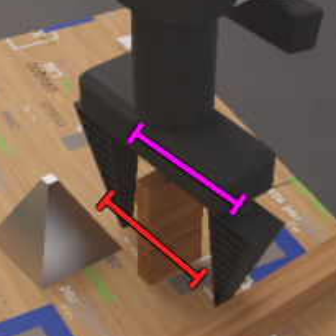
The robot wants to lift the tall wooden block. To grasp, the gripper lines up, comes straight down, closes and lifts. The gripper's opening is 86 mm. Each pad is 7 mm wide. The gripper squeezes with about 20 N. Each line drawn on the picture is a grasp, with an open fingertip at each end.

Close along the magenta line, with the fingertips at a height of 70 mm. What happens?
It's held firmly, and lifts cleanly.
